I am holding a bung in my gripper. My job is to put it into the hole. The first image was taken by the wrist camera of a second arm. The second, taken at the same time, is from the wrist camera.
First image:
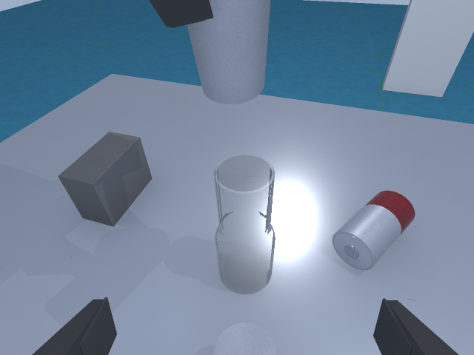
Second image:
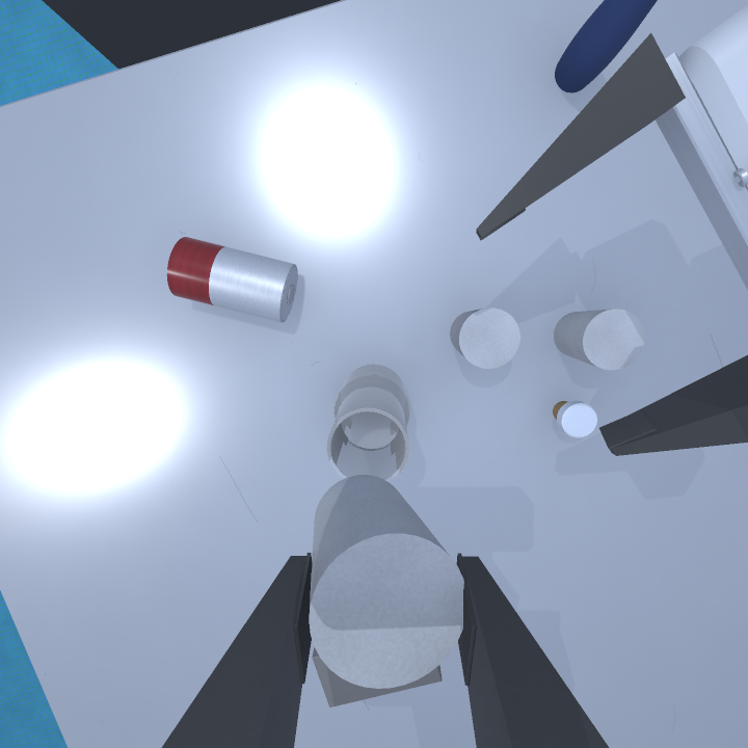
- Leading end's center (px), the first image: (233, 84)
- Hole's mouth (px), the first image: (244, 172)
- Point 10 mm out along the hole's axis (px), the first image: (244, 157)
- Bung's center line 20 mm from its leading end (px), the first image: (229, 38)
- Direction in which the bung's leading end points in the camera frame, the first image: [0.06, 0.59, 0.80]
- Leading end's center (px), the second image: (361, 520)
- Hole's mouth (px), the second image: (368, 448)
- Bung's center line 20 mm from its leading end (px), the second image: (372, 554)
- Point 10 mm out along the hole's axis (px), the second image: (367, 456)
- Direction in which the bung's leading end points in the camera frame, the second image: [-0.16, -0.07, 0.98]
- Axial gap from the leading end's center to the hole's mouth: 47.3 mm
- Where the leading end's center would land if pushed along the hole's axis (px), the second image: (367, 461)
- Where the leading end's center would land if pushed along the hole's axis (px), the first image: (236, 168)
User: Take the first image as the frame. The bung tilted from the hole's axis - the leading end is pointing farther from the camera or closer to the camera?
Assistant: Farther
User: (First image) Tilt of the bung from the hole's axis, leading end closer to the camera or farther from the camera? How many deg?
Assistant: 11 degrees farther
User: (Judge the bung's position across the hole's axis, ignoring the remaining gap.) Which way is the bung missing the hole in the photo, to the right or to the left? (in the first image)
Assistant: It's missing it to the left.
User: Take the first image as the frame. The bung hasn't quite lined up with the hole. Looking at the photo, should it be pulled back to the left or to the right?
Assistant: It should be pulled back to the right.
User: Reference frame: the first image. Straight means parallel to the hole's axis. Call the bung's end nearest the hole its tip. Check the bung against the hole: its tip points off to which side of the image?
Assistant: Right
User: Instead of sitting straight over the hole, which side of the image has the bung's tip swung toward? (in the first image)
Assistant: Right
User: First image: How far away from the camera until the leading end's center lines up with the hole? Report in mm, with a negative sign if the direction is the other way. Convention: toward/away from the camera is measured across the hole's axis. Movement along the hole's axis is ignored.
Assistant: -3.4
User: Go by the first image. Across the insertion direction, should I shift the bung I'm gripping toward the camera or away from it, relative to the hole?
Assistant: I should shift it toward the camera.
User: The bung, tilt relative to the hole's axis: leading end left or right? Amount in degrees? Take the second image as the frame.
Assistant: 10 degrees left
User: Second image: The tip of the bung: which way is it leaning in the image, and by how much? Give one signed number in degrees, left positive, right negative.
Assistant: 10°
